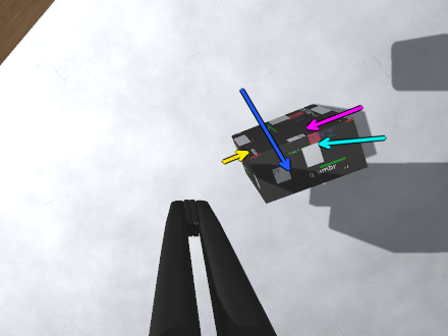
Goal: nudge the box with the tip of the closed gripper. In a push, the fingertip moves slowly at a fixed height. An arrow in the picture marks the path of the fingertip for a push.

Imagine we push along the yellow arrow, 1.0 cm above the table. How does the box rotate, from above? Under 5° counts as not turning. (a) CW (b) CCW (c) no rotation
c
